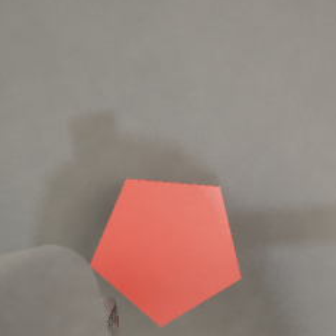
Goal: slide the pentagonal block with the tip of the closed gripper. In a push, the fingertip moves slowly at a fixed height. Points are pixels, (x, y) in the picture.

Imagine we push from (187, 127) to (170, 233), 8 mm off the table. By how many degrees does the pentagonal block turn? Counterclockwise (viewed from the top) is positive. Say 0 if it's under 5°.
0

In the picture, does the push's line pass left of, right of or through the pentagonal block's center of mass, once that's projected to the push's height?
Through it

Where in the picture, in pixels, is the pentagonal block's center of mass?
(169, 239)
